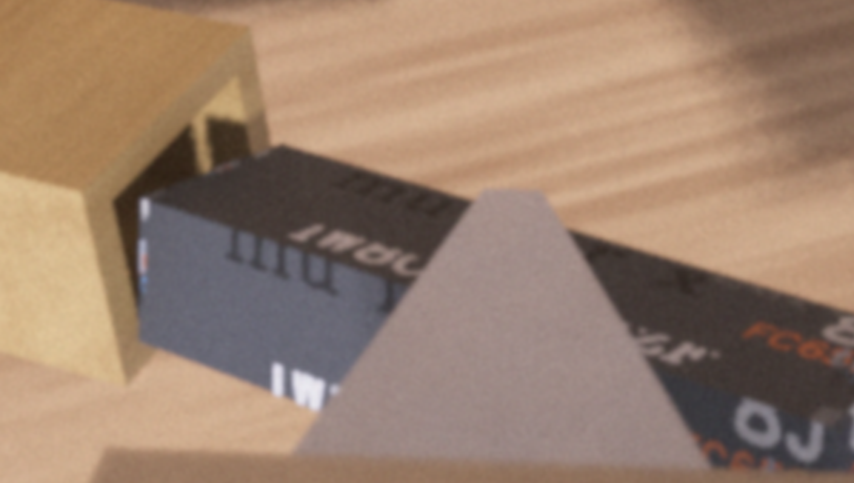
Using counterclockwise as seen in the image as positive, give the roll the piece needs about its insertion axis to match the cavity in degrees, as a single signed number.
18
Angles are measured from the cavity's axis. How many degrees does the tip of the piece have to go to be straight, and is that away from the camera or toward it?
8°, toward the camera
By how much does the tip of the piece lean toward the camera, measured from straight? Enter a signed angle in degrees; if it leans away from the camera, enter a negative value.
-8°
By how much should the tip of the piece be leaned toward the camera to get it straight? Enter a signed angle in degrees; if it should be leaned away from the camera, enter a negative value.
8°
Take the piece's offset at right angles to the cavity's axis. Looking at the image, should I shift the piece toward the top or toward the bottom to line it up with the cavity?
Shift it toward the top of the image.
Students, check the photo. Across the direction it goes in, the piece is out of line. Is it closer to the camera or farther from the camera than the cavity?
Farther
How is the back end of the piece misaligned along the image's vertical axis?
Tilted down
